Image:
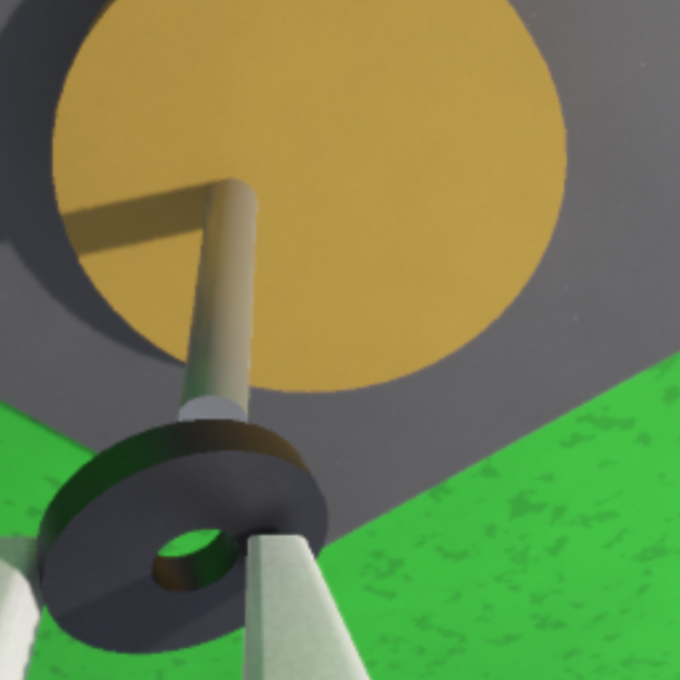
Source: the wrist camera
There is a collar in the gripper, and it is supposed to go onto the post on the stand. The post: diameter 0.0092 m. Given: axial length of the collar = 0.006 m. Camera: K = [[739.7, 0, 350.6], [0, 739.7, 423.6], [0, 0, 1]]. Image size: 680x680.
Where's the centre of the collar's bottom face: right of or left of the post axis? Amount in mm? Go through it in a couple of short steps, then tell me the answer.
Leading end at (183, 526), post at (213, 419)
Gap along the axis ≈ 17.0 mm
Pushed straight on, it lands at (194, 422)
Its miss has a component of 18.0 px left
Scale that way ≈ 7.55 px/mm
Offset = 18.0 / 7.55 = 2.4 mm
Answer: 2.4 mm left
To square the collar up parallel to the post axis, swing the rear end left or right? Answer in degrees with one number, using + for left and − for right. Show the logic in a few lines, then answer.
Leading end at (183, 526)
10 mm back along its center line: (206, 589)
If it were straight, that would be at (175, 600)
The difference has a component of 29.5 px right
At about 9.25 px/mm, that's 29.5 / 9.25 = 3.2 mm
Its rear end leans asin(3.2 / 10) = 19° that way, so its leading end points left
Answer: 19
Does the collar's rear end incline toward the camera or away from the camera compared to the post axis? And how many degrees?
9° toward
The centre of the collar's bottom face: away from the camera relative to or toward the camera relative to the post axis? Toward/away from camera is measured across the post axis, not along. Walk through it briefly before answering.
Leading end at (183, 526), post at (213, 419)
Gap along the axis ≈ 17.0 mm
Pushed straight on, it lands at (194, 422)
Its miss has a component of 4.4 px away from the camera
Scale that way ≈ 5.07 px/mm
Offset = 4.4 / 5.07 = 0.9 mm
Answer: away
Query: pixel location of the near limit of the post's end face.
(215, 395)
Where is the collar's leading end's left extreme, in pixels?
(36, 550)
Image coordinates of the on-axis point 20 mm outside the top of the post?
(202, 544)
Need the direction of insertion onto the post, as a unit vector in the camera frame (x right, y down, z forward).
[-0.06, -0.73, 0.68]
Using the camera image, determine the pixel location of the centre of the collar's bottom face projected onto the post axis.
(204, 523)
